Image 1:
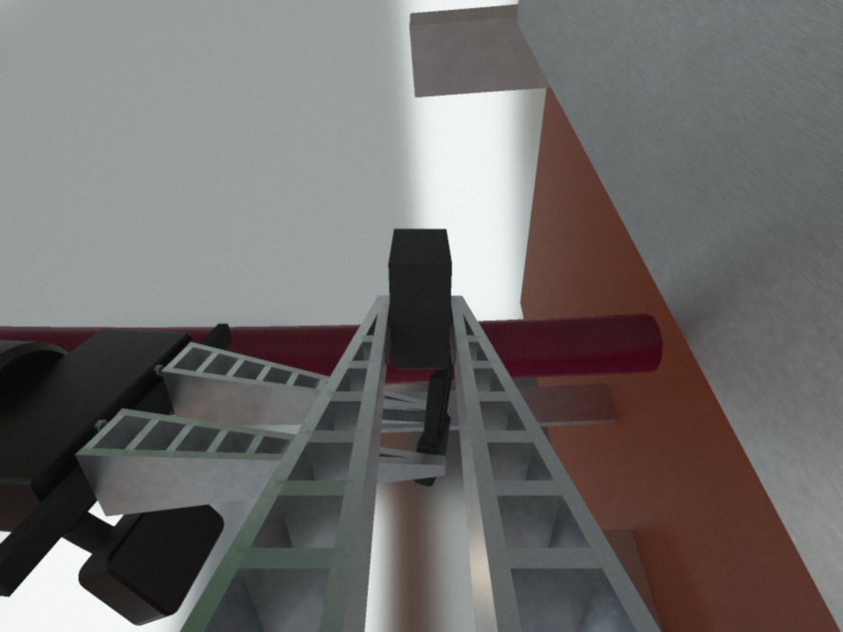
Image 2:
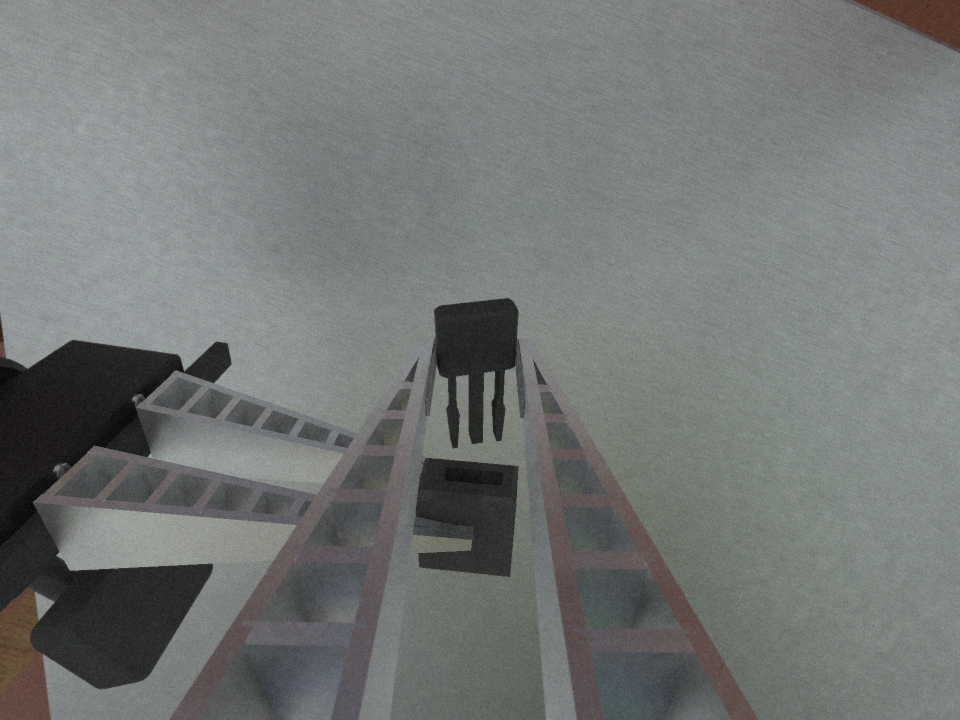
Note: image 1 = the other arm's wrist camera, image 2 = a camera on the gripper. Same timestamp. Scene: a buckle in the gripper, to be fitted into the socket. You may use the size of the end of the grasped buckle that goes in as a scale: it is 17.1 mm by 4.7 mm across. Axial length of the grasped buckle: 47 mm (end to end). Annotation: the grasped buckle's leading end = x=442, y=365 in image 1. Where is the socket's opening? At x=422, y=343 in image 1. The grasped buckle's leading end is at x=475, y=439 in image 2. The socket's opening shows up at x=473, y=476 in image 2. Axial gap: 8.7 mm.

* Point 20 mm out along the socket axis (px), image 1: x=421, y=392
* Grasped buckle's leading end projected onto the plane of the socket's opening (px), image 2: x=475, y=460
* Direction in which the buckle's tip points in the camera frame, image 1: [0.08, -0.88, -0.47]
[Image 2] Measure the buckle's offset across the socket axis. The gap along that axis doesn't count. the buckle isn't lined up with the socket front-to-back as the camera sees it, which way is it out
back, away from the camera
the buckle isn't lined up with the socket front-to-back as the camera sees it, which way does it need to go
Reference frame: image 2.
forward, toward the camera
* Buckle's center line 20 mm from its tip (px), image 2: x=475, y=389
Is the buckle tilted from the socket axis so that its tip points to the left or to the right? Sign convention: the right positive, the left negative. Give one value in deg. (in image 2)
1
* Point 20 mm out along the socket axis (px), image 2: x=474, y=425
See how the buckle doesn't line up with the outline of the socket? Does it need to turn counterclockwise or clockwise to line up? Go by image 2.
clockwise
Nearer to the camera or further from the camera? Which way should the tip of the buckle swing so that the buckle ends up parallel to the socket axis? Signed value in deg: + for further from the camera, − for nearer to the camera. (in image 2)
-5
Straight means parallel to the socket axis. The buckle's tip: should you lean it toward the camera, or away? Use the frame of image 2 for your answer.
toward
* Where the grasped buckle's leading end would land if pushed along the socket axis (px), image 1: x=443, y=343
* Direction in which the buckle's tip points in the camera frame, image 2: [-0.01, 0.80, 0.61]
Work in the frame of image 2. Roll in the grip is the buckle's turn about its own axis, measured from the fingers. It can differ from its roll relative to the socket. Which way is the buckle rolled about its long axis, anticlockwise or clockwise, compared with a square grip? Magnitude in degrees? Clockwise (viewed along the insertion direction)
13° anticlockwise
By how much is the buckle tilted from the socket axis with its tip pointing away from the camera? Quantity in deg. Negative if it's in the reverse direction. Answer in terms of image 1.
1
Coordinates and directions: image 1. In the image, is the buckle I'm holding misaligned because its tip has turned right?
Yes
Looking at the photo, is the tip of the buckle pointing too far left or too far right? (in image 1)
It's pointing too far right.
